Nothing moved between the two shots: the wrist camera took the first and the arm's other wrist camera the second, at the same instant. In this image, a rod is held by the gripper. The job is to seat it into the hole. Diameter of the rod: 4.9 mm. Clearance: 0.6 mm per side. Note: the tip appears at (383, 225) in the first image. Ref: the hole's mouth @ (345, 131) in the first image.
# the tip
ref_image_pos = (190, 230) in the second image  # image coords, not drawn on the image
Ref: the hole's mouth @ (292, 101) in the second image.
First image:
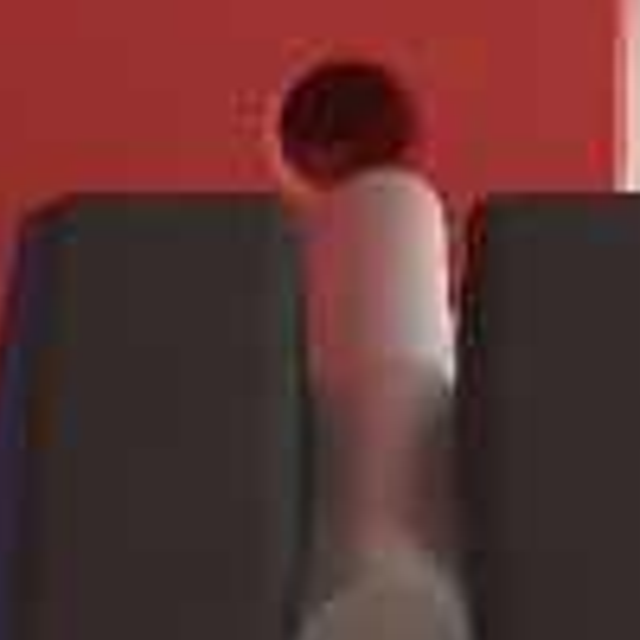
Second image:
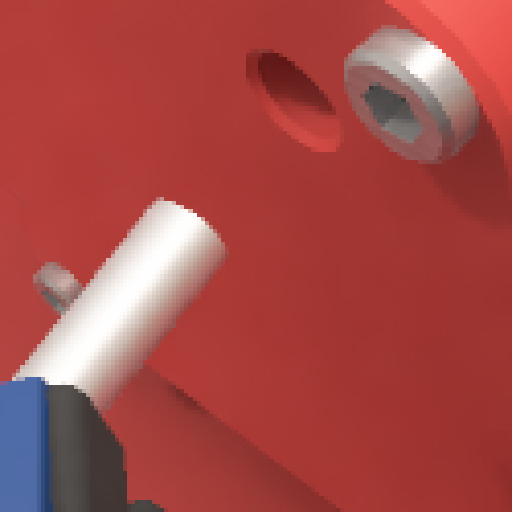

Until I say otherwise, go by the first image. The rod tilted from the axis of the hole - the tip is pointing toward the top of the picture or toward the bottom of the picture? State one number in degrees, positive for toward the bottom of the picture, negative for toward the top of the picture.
-7

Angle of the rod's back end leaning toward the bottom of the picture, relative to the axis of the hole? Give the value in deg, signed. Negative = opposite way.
+7

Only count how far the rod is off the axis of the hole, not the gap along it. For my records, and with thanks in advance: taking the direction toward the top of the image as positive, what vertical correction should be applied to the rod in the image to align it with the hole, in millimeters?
+2.3 mm

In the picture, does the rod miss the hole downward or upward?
It misses downward in the picture.

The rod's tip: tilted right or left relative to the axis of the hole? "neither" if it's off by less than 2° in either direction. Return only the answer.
Right

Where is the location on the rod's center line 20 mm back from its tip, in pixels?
(383, 409)

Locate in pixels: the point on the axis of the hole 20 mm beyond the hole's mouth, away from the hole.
(380, 219)

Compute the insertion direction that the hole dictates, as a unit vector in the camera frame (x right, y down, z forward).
[-0.08, -0.24, 0.97]

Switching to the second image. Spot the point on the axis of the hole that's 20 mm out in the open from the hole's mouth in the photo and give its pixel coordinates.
(28, 349)

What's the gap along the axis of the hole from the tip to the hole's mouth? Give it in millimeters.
9.8 mm

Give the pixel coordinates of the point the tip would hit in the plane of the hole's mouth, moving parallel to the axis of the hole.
(321, 107)

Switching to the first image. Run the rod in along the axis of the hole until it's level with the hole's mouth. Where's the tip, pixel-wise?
(366, 182)

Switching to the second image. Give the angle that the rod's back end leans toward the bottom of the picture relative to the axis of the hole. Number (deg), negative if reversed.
+8

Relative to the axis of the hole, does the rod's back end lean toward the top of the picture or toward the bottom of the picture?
Down

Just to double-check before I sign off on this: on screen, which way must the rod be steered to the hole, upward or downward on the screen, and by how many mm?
Upward, 1.3 mm

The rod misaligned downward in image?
Yes
